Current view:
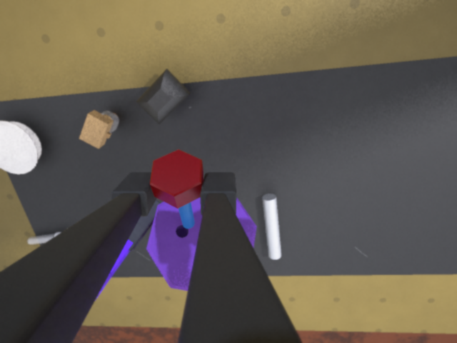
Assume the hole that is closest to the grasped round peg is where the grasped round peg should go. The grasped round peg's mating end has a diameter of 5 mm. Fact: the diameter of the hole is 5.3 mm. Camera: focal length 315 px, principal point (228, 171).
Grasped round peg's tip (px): (188, 223)
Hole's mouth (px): (182, 231)
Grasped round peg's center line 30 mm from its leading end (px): (179, 182)
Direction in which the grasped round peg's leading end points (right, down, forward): [0.00, 0.57, 0.82]

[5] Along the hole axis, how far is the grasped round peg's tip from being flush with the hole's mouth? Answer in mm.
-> Hard to tell from nearly end-on: probably 0 to 12 mm. A side view would settle it.
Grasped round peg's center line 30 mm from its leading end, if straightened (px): (196, 208)
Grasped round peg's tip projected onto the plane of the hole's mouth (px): (187, 224)

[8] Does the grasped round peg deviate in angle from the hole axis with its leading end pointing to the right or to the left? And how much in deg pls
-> Right, 11°

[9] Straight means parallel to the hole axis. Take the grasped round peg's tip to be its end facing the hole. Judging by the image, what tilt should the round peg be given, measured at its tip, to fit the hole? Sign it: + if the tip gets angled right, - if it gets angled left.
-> -11°

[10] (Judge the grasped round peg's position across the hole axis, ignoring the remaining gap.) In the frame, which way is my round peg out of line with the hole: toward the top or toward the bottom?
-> top

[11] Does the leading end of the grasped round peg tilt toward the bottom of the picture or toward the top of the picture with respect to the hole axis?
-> Down

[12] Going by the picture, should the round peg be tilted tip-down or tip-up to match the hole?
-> tip-up
